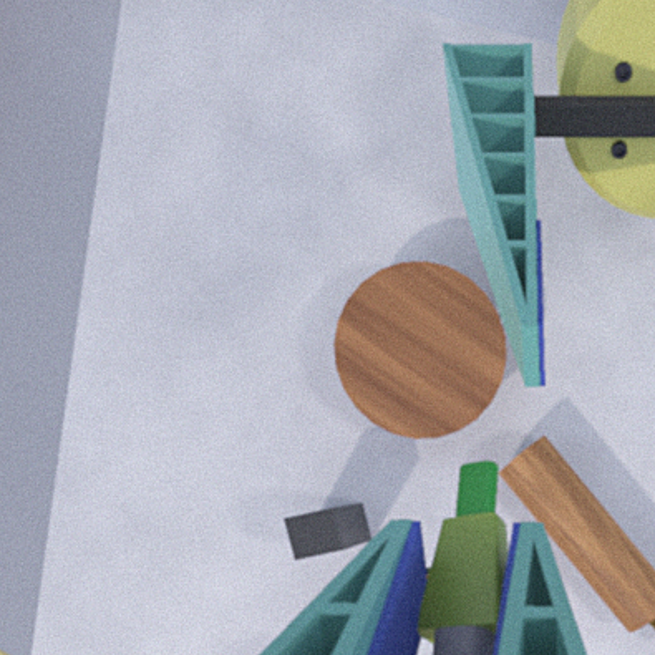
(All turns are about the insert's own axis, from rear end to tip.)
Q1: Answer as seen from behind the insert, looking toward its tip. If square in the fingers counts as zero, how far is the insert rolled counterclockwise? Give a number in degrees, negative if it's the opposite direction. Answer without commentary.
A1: +18

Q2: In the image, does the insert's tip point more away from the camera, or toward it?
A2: away

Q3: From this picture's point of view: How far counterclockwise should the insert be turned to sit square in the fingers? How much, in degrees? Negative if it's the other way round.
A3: -18
